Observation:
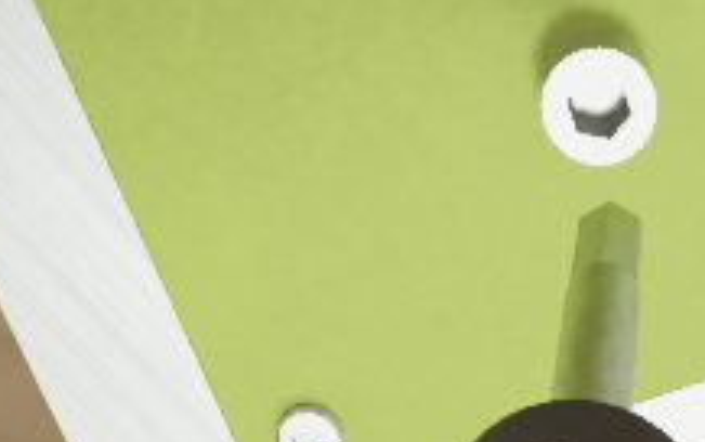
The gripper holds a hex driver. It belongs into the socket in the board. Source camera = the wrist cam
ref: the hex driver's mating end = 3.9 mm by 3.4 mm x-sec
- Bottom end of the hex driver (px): [610, 233]
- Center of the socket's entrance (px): [599, 107]
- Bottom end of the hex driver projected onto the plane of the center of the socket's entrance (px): [606, 122]
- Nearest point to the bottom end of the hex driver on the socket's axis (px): [602, 216]
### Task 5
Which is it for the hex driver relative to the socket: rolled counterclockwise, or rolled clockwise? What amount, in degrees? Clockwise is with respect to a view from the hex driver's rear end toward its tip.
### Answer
Clockwise, 18 degrees
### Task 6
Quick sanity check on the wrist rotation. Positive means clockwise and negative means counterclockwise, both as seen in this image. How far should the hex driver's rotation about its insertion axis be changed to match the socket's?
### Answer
-18°
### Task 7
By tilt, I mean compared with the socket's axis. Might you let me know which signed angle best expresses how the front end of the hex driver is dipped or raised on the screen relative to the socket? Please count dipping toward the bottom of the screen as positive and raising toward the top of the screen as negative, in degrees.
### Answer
-3°
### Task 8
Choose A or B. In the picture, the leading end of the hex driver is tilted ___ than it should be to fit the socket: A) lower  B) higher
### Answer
B
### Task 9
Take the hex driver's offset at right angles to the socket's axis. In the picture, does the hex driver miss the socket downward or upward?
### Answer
It misses downward in the picture.
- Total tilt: 4 degrees
